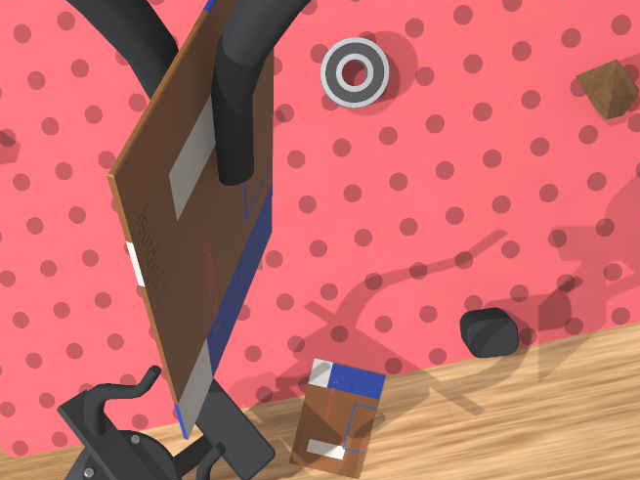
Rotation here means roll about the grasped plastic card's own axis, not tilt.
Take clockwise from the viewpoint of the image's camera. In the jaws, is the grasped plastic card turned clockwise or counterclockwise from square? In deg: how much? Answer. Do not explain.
19 deg clockwise

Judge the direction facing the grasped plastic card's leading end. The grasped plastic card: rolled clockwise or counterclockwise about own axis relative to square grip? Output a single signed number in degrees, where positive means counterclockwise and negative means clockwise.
+19

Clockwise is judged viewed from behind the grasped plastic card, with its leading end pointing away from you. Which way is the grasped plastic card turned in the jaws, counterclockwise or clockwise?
Clockwise

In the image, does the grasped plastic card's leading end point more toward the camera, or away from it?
Away
